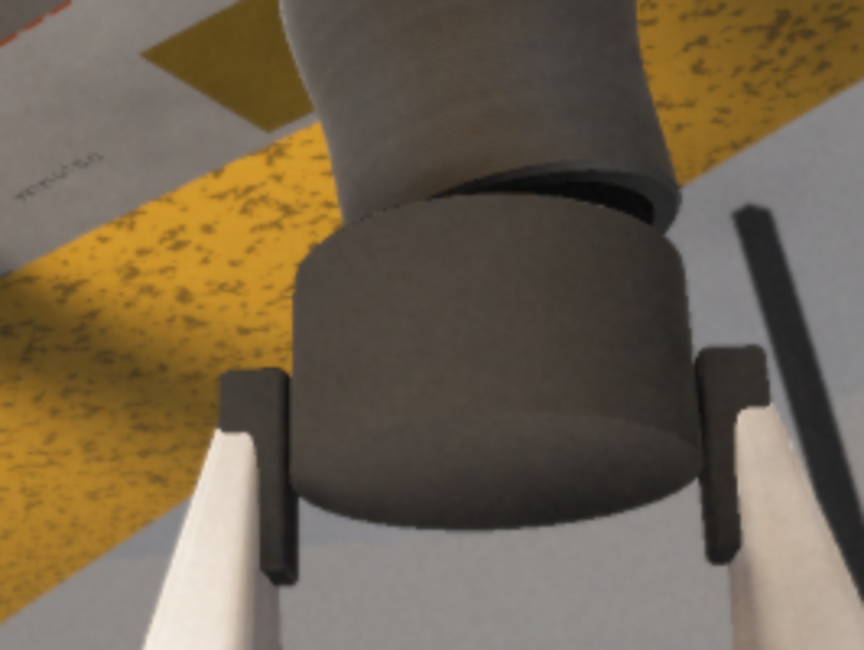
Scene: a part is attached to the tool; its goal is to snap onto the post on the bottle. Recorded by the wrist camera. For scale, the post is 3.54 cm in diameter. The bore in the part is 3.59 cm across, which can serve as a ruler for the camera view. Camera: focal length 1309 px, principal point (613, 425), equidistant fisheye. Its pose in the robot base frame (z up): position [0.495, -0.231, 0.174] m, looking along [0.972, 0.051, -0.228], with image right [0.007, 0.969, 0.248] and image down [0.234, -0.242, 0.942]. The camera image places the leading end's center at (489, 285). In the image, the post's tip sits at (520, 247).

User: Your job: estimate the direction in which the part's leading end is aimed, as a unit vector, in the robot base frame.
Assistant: [0.08, 0.18, -0.98]
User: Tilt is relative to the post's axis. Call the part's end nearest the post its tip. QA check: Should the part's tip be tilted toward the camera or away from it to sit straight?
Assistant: The tip should be tilted 5° toward the camera.
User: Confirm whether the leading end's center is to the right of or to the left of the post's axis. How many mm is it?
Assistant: 4 mm left
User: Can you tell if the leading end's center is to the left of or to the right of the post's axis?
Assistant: Left
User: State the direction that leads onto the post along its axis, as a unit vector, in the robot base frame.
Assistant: [0.00, 0.00, -1.00]
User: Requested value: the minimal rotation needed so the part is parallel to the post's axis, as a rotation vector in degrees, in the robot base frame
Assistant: [-10, 5, 0]
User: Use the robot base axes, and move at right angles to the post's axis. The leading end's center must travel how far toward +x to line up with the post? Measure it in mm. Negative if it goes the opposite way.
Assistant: 2
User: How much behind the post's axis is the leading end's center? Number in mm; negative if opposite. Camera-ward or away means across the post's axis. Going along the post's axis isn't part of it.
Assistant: -2
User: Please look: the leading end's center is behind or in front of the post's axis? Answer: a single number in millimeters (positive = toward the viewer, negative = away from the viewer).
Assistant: 2
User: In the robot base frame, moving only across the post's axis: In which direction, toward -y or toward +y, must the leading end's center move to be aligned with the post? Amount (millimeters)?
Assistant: 4 mm +y
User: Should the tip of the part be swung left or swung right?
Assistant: It should be swung left.
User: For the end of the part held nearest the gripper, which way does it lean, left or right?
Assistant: left
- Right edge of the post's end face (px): (677, 209)
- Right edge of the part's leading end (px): (684, 270)
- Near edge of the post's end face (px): (506, 180)
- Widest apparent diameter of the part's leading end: 391 px
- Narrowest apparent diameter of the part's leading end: 164 px
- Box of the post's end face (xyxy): [361, 169, 677, 311]
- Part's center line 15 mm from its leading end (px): (495, 424)
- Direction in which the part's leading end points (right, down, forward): [-0.07, -0.95, 0.31]
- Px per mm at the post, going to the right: 9.6
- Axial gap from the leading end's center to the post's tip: 4 mm
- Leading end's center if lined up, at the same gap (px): (529, 282)
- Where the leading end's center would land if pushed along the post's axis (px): (481, 250)
